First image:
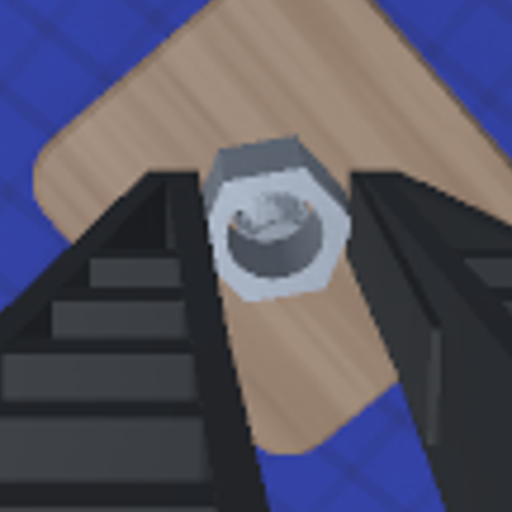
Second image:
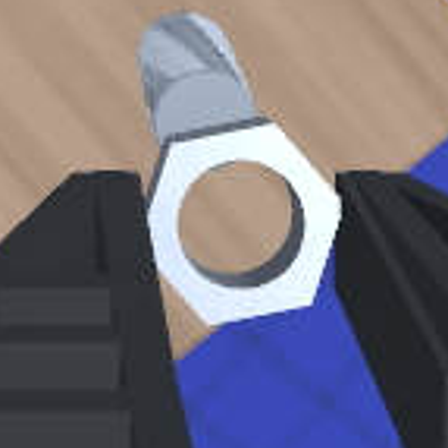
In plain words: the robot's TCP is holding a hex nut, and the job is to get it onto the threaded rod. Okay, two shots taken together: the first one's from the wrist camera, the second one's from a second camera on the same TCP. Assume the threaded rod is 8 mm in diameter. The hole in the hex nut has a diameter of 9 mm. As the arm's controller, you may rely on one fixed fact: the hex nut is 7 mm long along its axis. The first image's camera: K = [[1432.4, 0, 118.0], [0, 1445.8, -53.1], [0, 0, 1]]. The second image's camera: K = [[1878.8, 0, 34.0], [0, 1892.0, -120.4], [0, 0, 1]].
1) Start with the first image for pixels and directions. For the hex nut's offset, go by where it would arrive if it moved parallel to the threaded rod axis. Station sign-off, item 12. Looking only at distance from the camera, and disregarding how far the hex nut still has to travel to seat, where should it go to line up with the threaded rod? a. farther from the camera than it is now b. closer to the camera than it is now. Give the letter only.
a
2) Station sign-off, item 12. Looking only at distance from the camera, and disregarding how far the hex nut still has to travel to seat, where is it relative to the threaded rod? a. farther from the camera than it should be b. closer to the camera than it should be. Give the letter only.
b
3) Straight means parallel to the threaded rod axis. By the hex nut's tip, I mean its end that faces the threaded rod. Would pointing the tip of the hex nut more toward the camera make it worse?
Yes
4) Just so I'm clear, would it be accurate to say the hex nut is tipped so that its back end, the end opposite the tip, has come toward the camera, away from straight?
No
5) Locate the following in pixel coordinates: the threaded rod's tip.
x=284, y=258
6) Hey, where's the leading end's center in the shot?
x=267, y=199
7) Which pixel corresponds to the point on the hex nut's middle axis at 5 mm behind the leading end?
x=272, y=226
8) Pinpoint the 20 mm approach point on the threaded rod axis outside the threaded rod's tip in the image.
x=311, y=340
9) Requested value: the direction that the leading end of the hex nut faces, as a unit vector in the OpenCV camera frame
[0.00, -0.33, 0.95]
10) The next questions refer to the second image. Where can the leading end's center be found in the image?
x=231, y=211
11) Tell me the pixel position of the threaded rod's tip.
x=204, y=121
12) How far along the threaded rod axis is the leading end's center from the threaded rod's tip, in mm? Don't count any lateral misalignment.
1.5 mm
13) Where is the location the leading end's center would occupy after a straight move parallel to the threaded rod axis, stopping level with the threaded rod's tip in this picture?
x=229, y=204
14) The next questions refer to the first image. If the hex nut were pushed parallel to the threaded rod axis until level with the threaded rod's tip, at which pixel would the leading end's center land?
x=265, y=195
